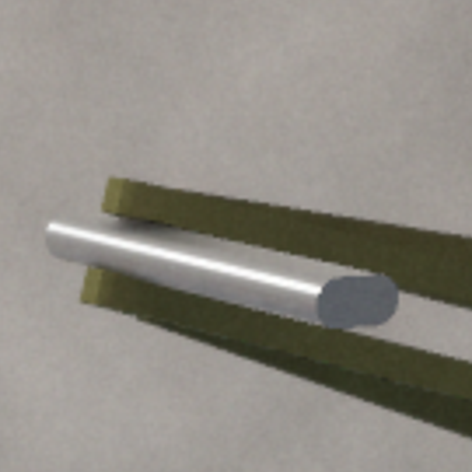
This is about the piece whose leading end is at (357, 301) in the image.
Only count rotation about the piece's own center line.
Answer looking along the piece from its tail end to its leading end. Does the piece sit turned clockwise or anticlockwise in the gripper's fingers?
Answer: Clockwise
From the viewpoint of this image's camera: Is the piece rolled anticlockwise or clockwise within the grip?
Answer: Anticlockwise
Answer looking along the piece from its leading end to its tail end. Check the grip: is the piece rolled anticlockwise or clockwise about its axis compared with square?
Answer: Anticlockwise
